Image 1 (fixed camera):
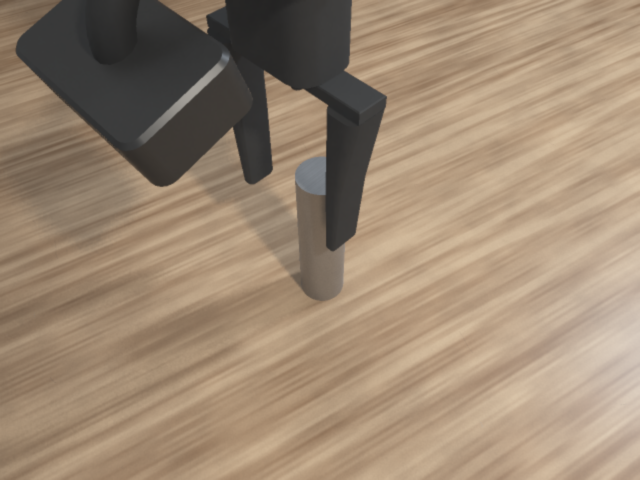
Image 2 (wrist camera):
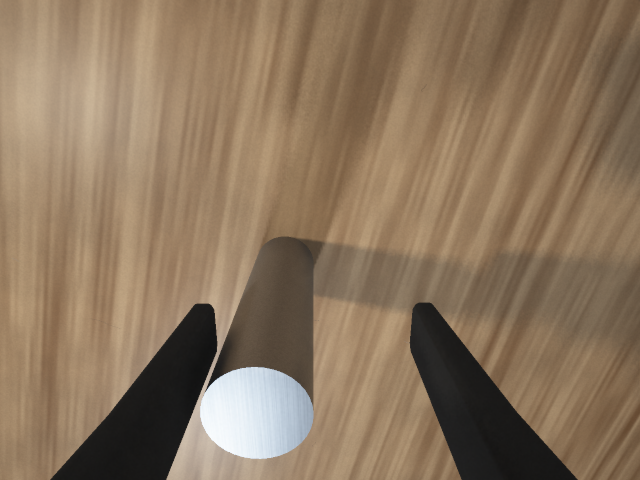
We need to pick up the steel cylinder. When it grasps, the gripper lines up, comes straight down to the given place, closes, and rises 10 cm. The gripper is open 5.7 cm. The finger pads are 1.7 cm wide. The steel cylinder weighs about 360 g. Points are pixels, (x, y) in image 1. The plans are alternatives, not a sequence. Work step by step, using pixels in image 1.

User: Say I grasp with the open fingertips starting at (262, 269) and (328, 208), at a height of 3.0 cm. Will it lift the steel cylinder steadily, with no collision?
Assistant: Way in: clear.
The fingers overlap it by 6.2 cm from their tips.
They meet a corner or a slope.
That's too steep for friction to hold.
Answer: No.

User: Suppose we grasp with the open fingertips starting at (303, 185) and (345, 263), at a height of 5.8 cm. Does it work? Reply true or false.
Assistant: Way in: clear.
The fingers overlap it by 3.4 cm from their tips.
Width at the pads: 2.5 cm
Once gripped, the pads press on it head-on.
Weight: about 360 g
Center of mass: (321, 235), 0.1 cm horizontally from the middle of where it's gripped
The pads can hold that.
Answer: true

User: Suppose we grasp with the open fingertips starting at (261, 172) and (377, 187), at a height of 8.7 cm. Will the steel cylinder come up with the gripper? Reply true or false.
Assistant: Way in: clear.
The fingers overlap it by 0.5 cm from their tips.
Width at the pads: 2.4 cm
Once gripped, the pads press on it head-on.
Weight: about 360 g
Center of mass: (321, 235), 0.2 cm horizontally from the middle of where it's gripped
The pads can hold that.
Answer: true
